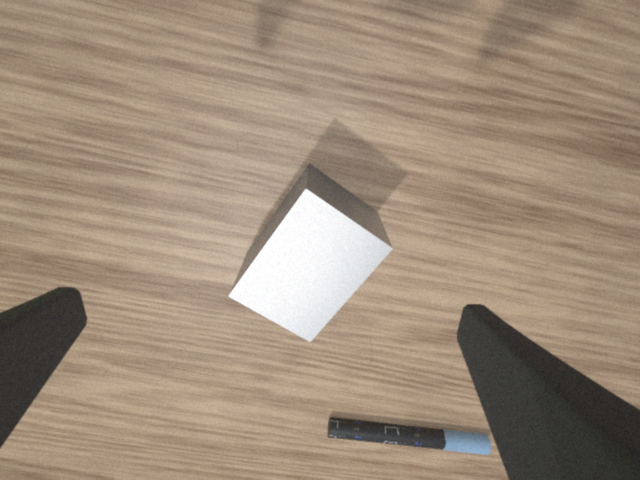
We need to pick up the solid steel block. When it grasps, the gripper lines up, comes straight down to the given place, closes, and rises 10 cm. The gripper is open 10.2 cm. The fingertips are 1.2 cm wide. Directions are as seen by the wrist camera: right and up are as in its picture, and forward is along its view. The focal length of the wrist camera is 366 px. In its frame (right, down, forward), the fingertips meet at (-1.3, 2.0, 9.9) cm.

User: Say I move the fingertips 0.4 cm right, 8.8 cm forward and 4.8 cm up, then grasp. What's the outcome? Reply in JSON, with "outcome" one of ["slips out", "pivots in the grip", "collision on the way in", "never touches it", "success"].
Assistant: {"outcome": "slips out"}

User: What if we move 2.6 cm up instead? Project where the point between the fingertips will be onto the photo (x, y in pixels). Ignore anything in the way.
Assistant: (273, 217)

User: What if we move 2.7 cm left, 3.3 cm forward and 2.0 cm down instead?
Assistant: (210, 351)

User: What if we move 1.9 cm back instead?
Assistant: (262, 330)

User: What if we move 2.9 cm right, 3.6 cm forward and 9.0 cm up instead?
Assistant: (365, 49)

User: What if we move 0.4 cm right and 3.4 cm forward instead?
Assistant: (295, 294)

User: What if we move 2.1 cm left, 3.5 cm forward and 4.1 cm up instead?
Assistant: (228, 182)

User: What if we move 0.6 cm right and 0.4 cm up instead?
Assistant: (294, 299)
